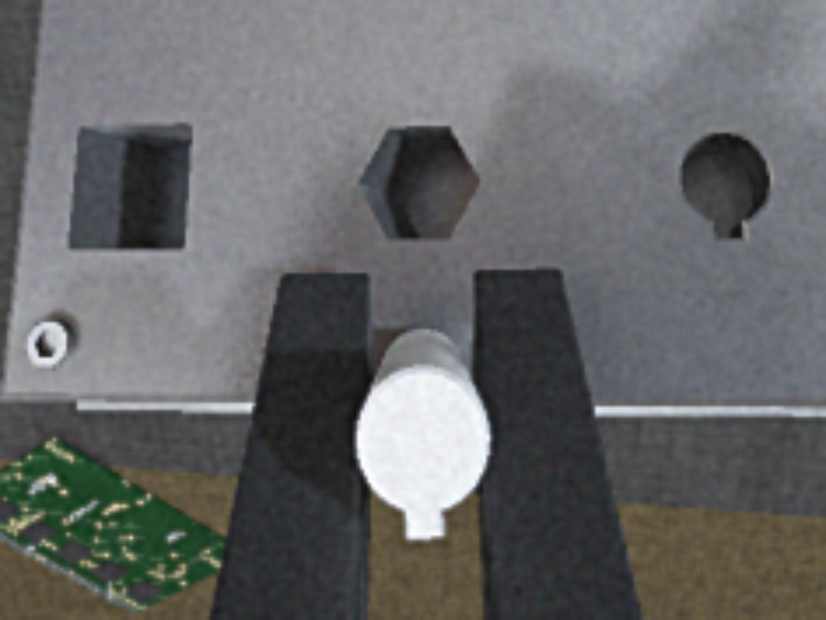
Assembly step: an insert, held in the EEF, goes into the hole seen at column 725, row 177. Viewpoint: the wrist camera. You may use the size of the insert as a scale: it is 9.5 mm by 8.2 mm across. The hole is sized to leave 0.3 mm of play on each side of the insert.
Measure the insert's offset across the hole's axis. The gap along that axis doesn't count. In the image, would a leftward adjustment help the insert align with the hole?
No

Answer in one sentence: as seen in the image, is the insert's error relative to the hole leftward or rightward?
Its error is leftward.

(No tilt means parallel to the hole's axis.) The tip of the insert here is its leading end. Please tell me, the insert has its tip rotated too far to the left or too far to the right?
Too far to the left.

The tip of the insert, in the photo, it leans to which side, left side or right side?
left

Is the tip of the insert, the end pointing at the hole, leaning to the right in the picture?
No

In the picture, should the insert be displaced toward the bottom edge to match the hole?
No

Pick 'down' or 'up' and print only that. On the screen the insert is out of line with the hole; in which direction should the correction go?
up
